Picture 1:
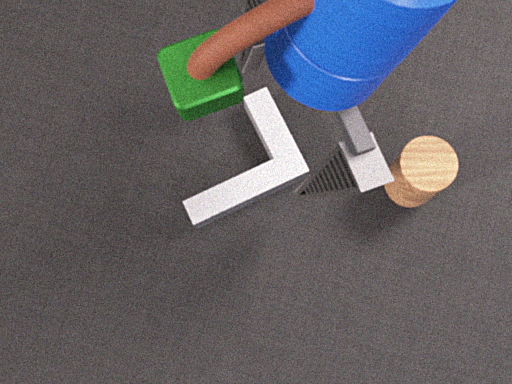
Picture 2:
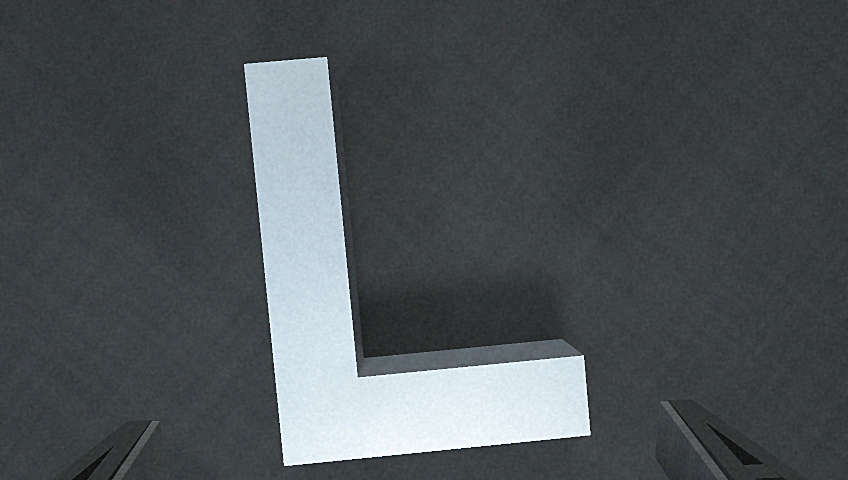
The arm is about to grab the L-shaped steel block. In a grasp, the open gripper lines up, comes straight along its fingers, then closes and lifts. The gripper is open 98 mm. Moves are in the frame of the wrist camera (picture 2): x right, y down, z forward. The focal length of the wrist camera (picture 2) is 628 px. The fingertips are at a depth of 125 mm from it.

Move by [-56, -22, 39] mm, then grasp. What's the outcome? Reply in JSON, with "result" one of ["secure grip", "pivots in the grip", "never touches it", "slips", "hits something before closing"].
{"result": "secure grip"}

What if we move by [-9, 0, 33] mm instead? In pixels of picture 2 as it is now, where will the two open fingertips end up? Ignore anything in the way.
[182, 404] and [572, 390]

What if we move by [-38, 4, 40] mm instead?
[81, 413] and [456, 399]

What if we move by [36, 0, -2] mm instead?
[345, 451] and [839, 431]

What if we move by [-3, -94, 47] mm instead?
[224, 47] and [580, 39]
